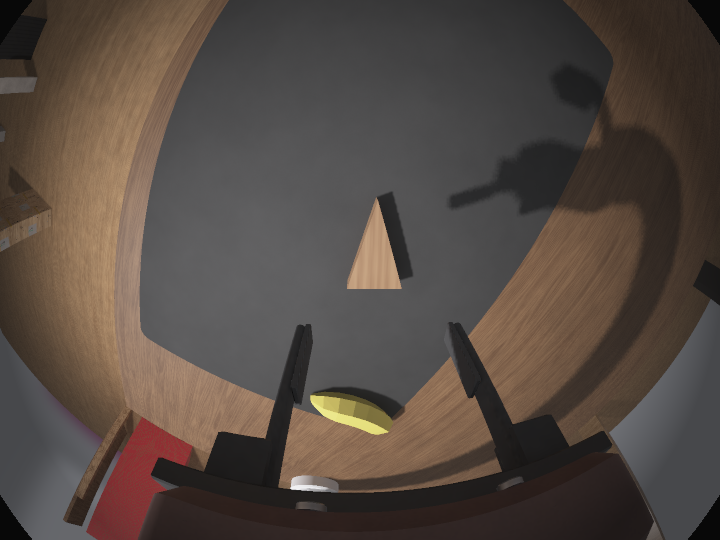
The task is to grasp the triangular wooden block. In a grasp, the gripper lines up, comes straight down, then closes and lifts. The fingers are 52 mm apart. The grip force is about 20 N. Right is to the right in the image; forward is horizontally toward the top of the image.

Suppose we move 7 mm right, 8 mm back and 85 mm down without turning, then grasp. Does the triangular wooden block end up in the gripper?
No

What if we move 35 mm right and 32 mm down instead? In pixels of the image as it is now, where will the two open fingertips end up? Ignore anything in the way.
[392, 291] and [488, 290]

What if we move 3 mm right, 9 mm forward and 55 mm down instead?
[330, 257] and [423, 257]

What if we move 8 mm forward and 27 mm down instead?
[318, 282] and [431, 282]

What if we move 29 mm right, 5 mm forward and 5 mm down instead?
[387, 314] and [504, 310]
